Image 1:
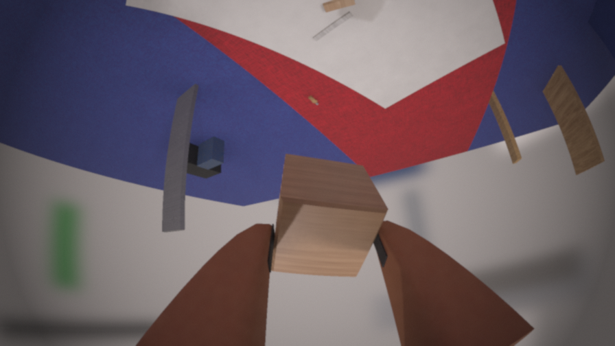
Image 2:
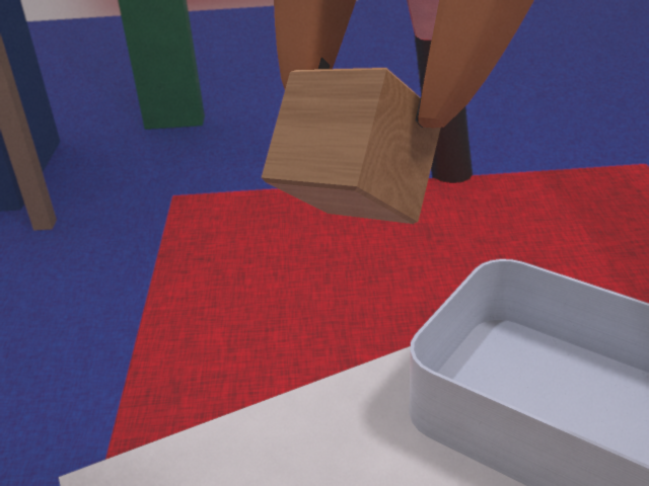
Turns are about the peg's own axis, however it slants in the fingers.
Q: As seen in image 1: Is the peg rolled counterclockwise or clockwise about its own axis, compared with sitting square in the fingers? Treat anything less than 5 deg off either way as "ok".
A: clockwise
